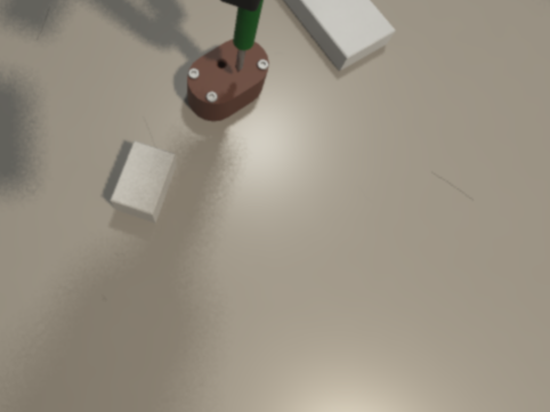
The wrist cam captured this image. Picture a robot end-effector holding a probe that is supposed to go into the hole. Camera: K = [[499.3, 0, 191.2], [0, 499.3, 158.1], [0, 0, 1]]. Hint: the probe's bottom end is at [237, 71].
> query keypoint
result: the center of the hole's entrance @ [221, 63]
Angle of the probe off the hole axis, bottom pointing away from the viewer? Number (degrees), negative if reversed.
0

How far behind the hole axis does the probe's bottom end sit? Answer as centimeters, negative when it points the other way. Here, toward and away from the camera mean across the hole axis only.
-0.61

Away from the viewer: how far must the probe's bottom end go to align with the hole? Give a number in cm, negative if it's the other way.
0.61
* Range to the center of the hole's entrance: 22.4 cm
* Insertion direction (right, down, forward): [0.00, 0.32, 0.95]
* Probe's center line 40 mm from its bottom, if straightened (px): [248, 16]
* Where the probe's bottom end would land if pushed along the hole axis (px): [236, 78]
